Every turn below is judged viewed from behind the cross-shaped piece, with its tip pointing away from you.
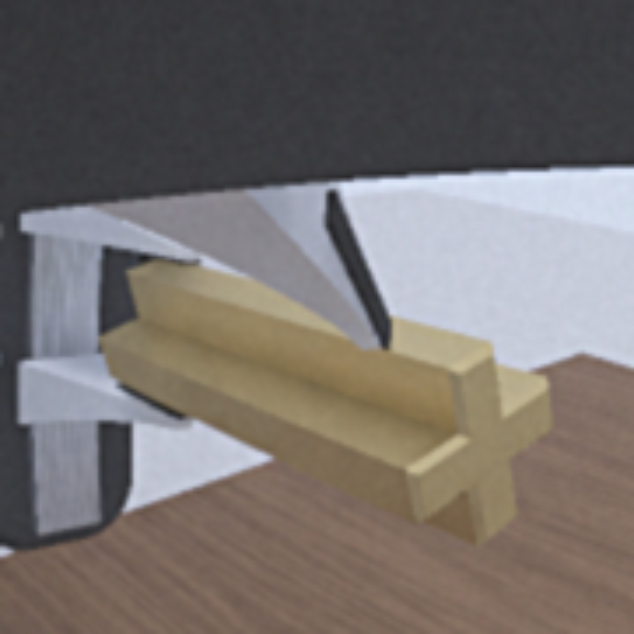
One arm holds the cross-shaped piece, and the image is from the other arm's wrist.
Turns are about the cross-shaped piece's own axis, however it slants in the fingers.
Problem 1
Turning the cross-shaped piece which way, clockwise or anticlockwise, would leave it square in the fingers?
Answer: anticlockwise

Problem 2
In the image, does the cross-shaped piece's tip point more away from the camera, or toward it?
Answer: toward

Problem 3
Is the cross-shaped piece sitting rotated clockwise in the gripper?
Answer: yes
